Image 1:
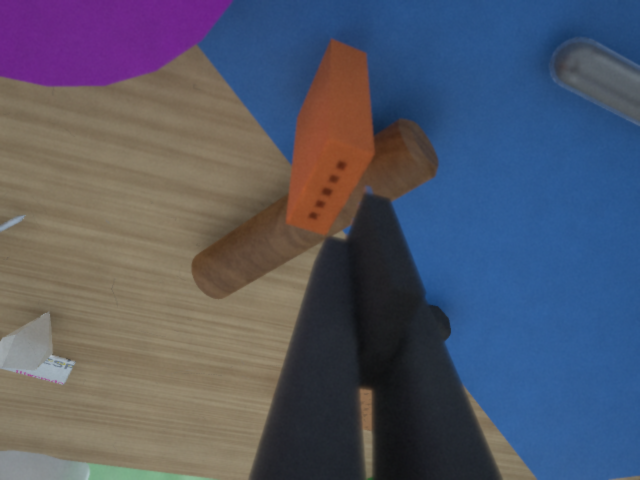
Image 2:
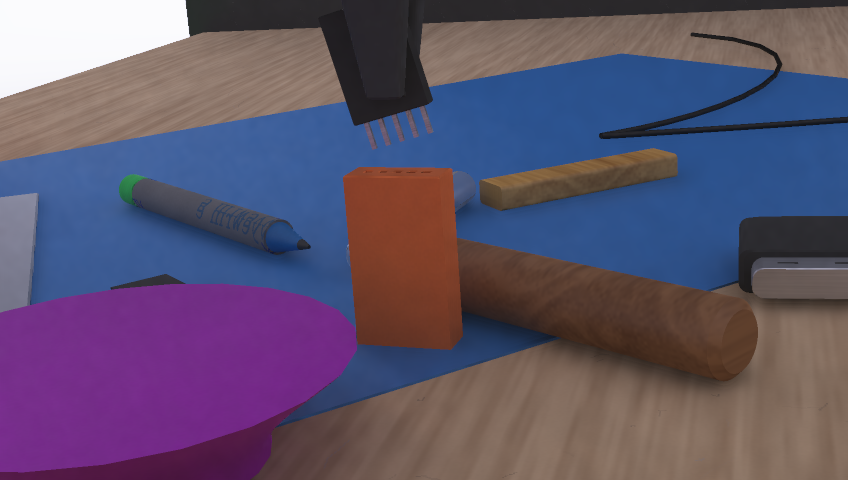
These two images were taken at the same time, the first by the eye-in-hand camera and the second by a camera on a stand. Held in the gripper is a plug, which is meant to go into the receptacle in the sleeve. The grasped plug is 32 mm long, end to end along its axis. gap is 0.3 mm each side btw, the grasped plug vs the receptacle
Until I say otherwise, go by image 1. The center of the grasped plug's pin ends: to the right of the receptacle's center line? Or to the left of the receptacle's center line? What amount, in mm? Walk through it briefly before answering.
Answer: Leading end at (354, 220), receptacle at (327, 192)
Gap along the axis ≈ 5.9 mm
Pushed straight in, it lands at (353, 199)
Its miss has a component of 26.5 px to the right
Scale that way ≈ 5.1 px/mm
Offset = 26.5 / 5.1 = 5.2 mm
So: right, 5.2 mm

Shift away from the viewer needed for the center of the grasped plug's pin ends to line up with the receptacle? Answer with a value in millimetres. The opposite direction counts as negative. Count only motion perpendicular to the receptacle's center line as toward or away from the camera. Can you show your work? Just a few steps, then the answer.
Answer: Image 1: leading end at (354, 220), receptacle at (327, 192)
Image 2: leading end at (402, 140), receptacle at (397, 171)
Let g be the gap along the axis, d the offset away from image 1's camera, and s the offset to the right in image 1
s ≈ 5.2 mm
In image 1 it looks 5.2 mm out along the axis: 0.65 g + 0.76 d - 0.03 s = 5.2
In image 2 it looks 6.9 mm out along the axis: 0.98 g + 0.01 d + 0.22 s = 6.9
Solving: g = 5.9 mm, d = 2.0 mm
So: -2.0

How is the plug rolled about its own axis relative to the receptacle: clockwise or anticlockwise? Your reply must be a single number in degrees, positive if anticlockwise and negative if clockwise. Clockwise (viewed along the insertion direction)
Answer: 5

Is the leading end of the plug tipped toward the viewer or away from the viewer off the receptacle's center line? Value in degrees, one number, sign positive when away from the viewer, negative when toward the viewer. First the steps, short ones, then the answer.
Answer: Leading end at (354, 220)
30 mm back along its center line: (380, 331)
If it were straight, that would be at (358, 363)
The difference has a component of 26.5 px toward the viewer
At about 3.74 px/mm, that's 26.5 / 3.74 = 7.1 mm
Its tail end leans asin(7.1 / 30) = 14° that way, so its leading end points away from the viewer
So: 14

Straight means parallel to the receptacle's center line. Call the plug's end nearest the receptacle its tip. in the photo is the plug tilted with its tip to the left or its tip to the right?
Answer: left
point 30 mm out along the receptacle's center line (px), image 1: (323, 321)
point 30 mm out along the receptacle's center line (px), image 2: (387, 38)
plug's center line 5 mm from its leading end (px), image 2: (395, 120)
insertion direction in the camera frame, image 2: [0.07, 0.96, 0.27]
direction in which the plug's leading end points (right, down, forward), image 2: [0.31, 0.93, 0.18]
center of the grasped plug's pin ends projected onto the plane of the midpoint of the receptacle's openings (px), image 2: (404, 166)

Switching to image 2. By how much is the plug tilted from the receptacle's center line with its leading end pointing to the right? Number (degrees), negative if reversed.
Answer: 14

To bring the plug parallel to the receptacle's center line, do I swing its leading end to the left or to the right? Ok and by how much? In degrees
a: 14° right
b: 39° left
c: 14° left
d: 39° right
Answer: c
